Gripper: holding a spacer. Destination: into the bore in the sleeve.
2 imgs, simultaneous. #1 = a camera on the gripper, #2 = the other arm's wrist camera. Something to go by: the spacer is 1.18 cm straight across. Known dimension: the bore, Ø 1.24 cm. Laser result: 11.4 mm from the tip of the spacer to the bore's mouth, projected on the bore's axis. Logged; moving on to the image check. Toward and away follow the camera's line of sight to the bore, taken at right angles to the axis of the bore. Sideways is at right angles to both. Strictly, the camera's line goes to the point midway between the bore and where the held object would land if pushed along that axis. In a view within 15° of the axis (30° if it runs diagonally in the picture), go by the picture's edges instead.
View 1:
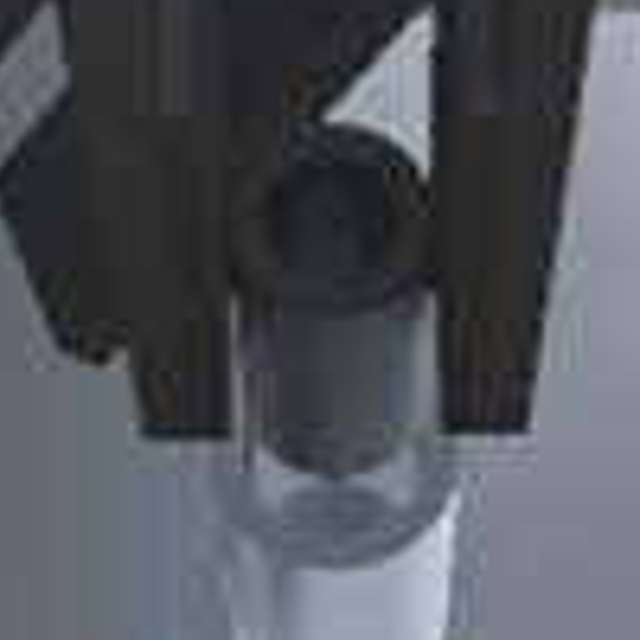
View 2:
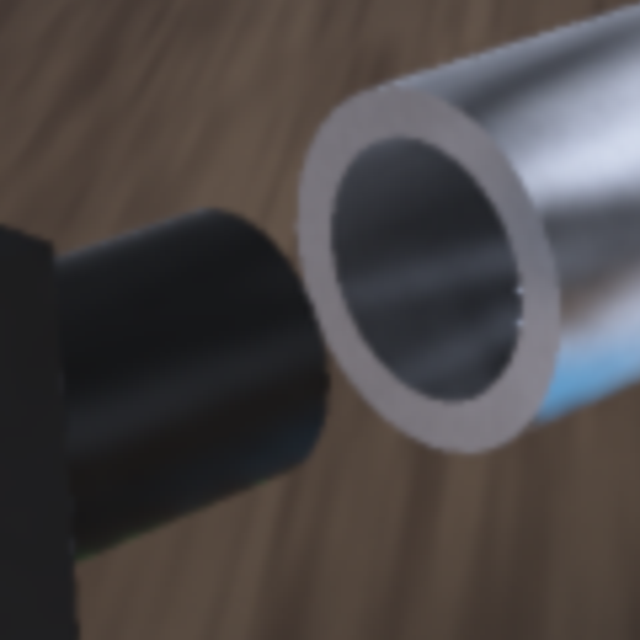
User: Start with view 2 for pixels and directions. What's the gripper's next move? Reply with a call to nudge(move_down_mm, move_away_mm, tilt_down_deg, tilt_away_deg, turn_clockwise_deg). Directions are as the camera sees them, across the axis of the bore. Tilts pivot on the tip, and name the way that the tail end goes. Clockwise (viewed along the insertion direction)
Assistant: nudge(-0.1, 0.1, 0, 0, 0)

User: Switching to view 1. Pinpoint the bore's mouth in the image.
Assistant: [334, 450]

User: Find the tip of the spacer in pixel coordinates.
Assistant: [335, 391]

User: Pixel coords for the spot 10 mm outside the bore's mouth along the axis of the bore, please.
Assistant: [333, 399]

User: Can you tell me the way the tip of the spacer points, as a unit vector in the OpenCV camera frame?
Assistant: [-0.01, 0.29, 0.96]

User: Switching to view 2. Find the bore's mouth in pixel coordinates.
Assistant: [423, 269]

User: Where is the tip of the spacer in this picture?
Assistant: [235, 342]

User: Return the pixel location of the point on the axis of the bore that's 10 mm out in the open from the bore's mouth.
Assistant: [257, 332]

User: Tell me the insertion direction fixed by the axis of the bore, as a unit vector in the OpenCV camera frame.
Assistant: [0.71, -0.16, 0.69]

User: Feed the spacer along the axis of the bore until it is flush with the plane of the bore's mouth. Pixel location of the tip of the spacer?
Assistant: [425, 270]

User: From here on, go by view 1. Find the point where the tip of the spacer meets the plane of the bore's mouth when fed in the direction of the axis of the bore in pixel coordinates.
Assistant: [336, 450]
